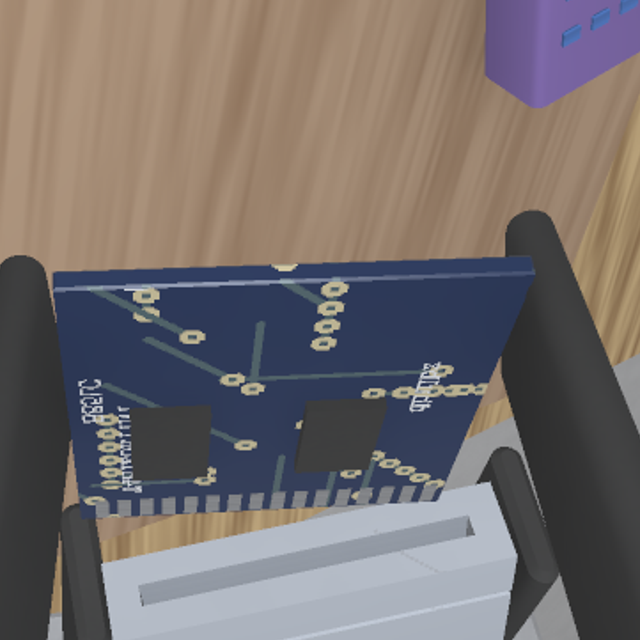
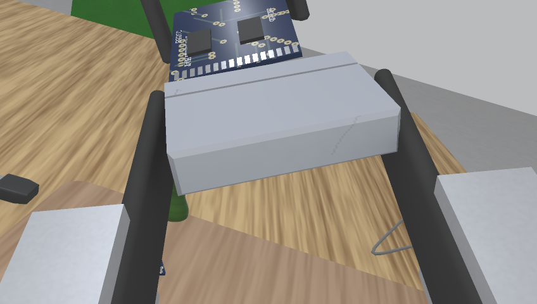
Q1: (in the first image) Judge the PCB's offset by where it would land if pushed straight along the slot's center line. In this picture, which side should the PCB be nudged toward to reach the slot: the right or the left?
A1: It should be nudged toward the right.
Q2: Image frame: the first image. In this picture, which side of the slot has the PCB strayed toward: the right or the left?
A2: It has strayed toward the left.
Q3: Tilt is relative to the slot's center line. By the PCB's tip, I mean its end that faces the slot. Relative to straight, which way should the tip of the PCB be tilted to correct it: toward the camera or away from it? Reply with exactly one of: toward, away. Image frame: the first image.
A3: toward
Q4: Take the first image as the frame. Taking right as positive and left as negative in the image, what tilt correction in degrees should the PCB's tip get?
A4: 7°
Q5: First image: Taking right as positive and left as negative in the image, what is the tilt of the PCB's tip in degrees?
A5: -7°
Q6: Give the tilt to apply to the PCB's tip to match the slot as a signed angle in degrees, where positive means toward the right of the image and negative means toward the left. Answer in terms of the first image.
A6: +7°
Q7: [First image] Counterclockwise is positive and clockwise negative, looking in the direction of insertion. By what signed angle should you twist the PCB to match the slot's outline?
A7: +7°
